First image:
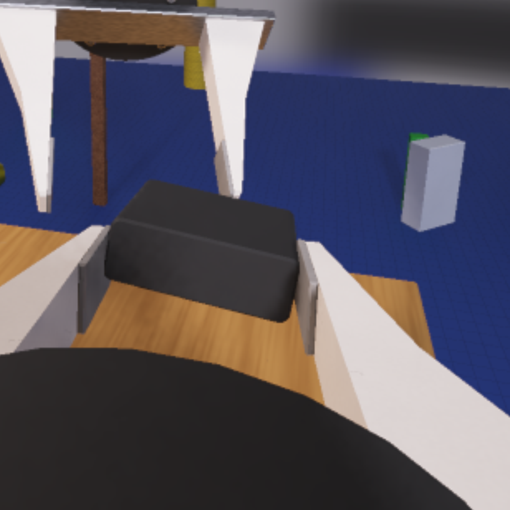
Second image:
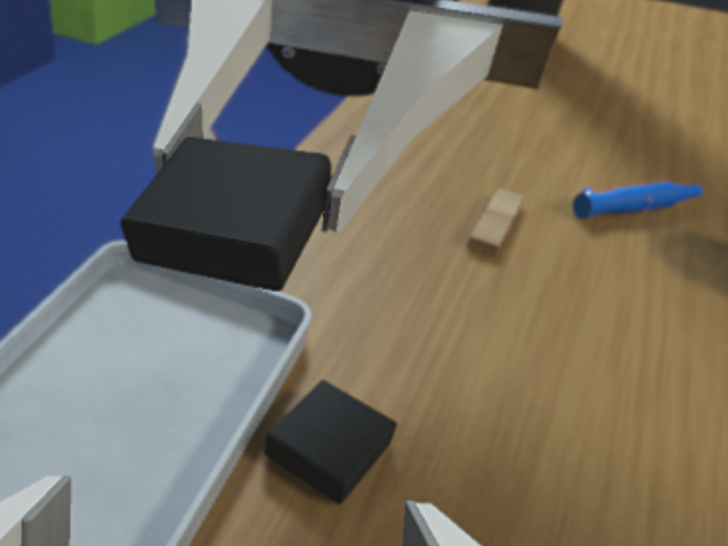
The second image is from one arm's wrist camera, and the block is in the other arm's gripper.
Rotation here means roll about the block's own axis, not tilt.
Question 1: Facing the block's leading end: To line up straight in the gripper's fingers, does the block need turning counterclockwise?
No

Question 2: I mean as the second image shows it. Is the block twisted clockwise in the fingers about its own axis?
No

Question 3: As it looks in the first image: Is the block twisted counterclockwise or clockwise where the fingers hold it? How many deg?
Clockwise, 8°

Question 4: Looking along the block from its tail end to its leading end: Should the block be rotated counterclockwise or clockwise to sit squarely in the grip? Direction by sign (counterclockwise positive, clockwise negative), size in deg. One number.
8
